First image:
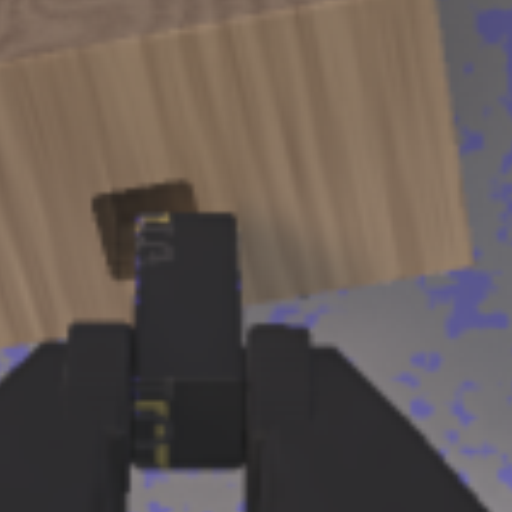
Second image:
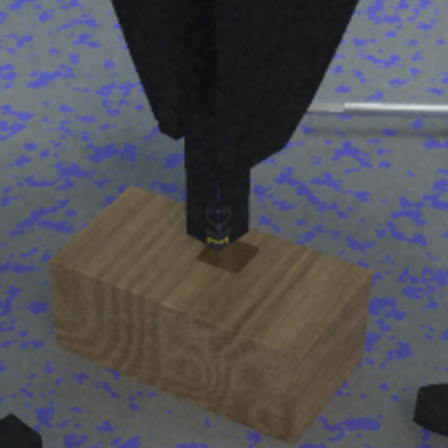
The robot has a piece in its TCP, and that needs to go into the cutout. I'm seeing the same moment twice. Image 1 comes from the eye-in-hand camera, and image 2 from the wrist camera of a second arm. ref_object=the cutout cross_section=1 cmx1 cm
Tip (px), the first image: (186, 254)
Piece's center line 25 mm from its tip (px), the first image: (188, 402)
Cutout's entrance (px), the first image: (150, 231)
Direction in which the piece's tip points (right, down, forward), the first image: [-0.04, -0.52, 0.85]
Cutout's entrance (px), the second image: (228, 253)
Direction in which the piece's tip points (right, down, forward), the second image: [0.04, 0.70, 0.71]
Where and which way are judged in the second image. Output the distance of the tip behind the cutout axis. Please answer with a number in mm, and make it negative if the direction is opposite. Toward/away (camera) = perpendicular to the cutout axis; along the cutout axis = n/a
2.9
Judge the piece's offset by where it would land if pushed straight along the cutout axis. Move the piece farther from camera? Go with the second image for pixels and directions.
No
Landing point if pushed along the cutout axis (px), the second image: (217, 245)
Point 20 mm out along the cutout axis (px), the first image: (144, 343)
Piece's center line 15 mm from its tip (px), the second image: (217, 169)
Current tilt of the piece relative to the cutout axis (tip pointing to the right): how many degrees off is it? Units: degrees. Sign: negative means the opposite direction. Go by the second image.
1
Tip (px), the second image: (217, 232)
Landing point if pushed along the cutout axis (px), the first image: (186, 237)
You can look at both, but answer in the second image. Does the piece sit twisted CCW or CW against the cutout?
It sits twisted 13° CW.
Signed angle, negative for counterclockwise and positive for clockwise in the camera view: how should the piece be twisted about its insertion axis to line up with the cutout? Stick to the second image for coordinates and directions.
-13°
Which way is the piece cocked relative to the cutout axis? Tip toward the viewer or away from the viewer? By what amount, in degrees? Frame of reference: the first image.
0 degrees
